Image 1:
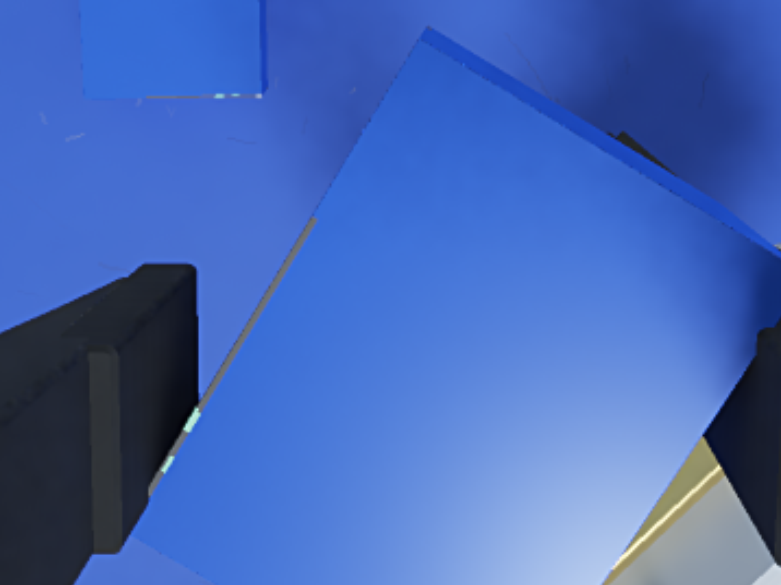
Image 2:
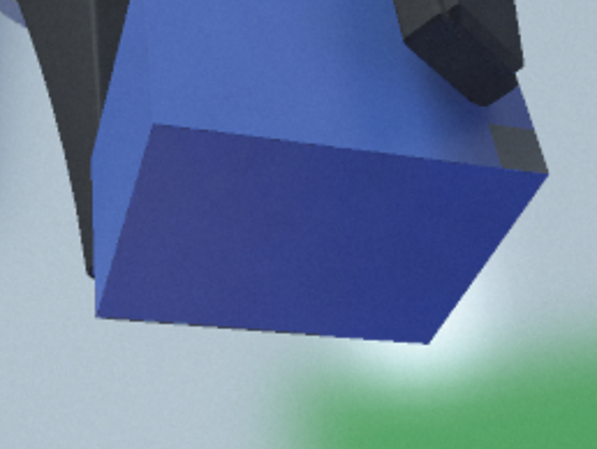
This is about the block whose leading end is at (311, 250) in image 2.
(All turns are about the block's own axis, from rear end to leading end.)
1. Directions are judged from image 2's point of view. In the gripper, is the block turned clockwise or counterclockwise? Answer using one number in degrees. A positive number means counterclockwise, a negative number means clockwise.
+31
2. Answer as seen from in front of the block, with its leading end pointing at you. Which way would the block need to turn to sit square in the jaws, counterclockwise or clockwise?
Clockwise
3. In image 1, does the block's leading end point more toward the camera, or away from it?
Away
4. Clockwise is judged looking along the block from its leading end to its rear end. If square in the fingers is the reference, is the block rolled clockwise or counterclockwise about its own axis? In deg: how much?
31° counterclockwise
